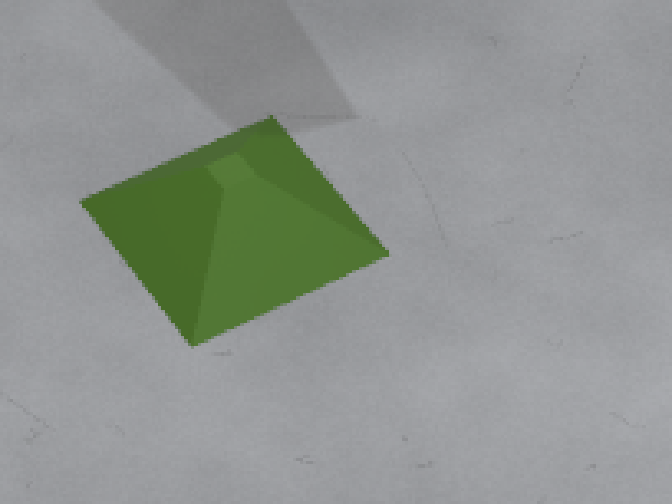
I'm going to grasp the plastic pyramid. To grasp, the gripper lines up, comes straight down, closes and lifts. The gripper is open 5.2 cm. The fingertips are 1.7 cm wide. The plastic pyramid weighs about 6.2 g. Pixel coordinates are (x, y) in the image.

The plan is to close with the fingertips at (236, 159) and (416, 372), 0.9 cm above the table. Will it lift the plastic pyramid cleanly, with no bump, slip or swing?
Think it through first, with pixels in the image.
Way in: a finger hits the plastic pyramid at (188, 171).
Answer: No
